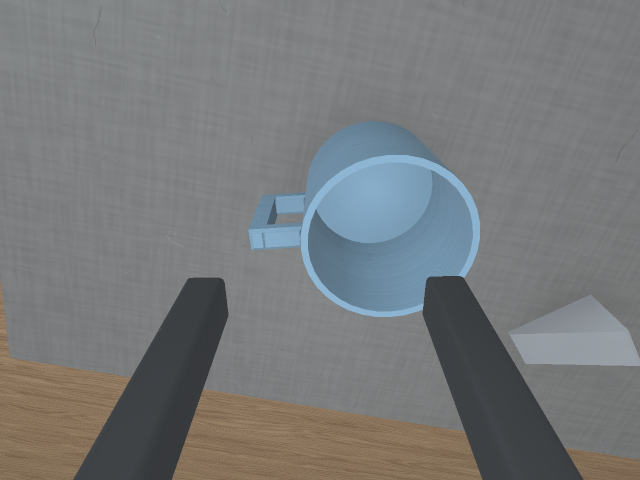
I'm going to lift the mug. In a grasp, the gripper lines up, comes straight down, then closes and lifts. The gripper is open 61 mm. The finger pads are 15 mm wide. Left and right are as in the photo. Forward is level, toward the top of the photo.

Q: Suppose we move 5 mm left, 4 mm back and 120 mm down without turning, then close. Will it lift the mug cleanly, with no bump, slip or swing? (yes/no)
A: yes

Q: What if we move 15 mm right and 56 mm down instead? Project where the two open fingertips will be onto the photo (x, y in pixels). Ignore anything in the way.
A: [287, 226] and [429, 225]
